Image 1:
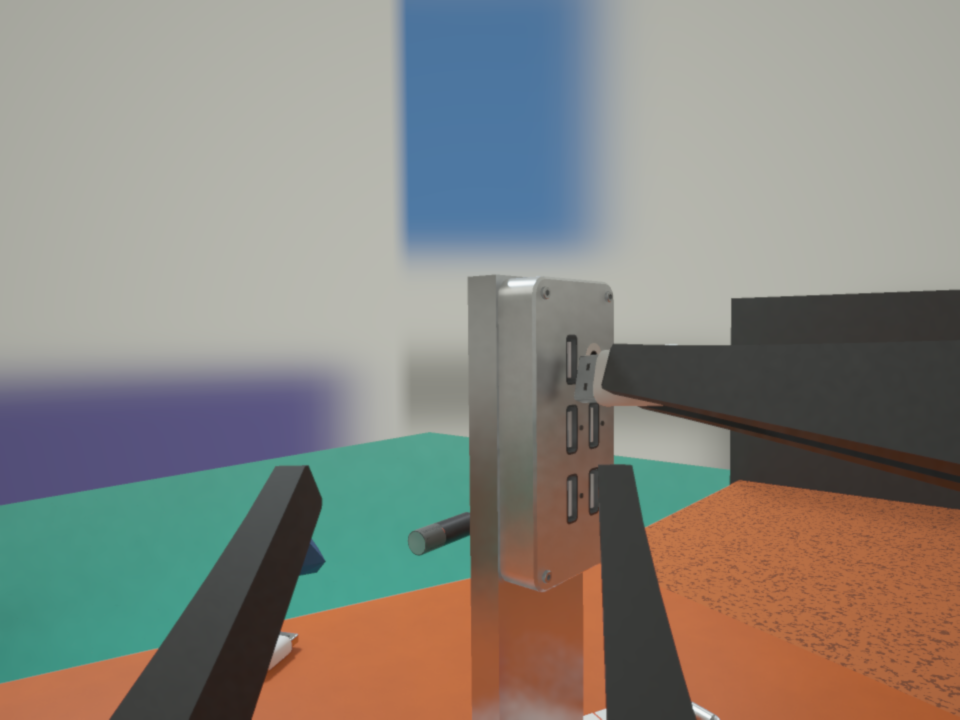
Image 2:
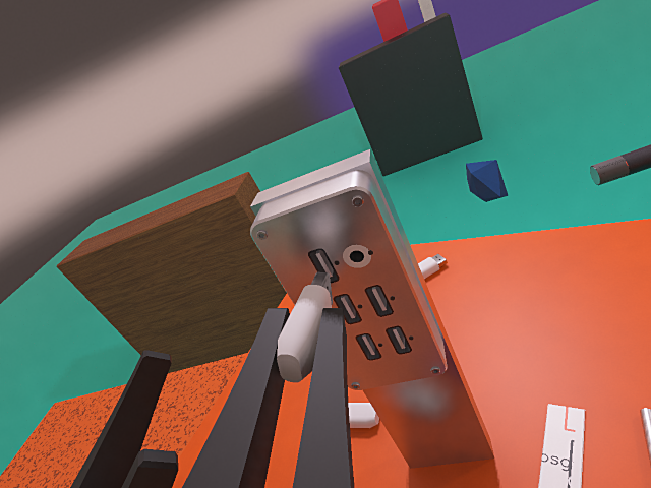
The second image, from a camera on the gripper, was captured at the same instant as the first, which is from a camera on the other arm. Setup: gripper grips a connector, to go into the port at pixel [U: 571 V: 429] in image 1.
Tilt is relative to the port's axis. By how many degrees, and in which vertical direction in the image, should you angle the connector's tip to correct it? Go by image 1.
4.1° up
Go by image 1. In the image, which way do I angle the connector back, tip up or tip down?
Tip up
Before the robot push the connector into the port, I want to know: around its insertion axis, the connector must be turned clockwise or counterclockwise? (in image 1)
Counterclockwise
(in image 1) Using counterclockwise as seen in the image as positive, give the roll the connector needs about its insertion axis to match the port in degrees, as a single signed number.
18.4
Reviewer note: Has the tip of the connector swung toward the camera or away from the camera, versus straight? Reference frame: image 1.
The tip has swung 7.4° away from the camera.
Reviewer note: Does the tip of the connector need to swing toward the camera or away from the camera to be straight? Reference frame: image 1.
The tip needs to swing 7.4° toward the camera.
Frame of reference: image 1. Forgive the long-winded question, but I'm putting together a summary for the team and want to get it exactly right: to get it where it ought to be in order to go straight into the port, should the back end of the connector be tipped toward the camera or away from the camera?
Away
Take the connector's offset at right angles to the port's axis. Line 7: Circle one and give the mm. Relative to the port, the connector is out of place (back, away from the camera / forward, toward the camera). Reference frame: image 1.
Forward, toward the camera, 4 mm
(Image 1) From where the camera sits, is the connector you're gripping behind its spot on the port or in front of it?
In front
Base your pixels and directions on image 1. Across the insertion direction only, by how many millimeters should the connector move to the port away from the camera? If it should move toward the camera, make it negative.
+4 mm
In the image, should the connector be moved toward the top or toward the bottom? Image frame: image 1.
Bottom
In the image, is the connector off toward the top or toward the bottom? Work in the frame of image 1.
Top
